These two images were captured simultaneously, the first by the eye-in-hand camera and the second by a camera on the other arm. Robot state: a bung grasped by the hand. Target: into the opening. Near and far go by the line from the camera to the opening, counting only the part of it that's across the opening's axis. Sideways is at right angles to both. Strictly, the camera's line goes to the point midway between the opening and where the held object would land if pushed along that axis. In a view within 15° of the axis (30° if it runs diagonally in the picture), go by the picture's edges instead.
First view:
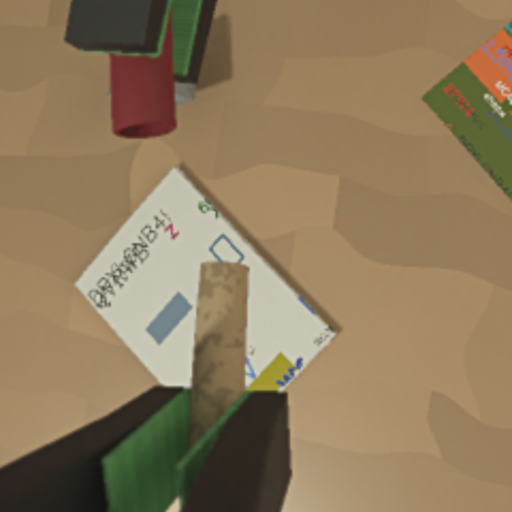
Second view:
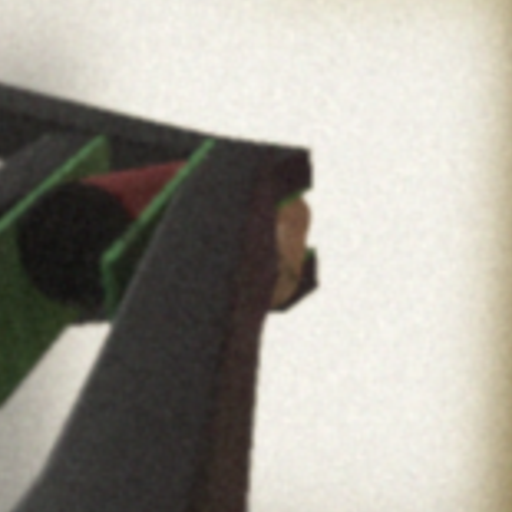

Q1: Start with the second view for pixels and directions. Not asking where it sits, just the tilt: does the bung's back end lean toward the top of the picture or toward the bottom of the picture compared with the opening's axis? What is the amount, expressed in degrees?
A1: 11° up

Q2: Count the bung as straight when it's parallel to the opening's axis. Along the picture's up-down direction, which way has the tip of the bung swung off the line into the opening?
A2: Downward

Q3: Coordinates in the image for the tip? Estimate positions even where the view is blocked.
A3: (267, 277)

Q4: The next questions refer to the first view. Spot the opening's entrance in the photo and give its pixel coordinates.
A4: (144, 130)

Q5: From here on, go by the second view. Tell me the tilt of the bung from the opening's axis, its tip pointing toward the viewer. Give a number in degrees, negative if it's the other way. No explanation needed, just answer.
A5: 4

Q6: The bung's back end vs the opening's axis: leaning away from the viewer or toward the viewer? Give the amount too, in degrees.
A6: 4° away

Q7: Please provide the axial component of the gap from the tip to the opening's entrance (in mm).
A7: 30.3

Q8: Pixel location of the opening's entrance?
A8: (193, 209)

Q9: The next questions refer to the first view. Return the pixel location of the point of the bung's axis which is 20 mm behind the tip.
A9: (219, 362)

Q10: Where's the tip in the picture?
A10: (224, 266)

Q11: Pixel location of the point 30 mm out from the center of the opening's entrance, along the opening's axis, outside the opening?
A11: (155, 272)

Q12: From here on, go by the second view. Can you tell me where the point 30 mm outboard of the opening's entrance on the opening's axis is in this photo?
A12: (241, 194)

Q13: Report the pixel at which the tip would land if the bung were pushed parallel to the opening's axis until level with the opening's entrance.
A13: (222, 305)

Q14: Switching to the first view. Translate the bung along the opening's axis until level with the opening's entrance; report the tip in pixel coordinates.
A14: (212, 124)
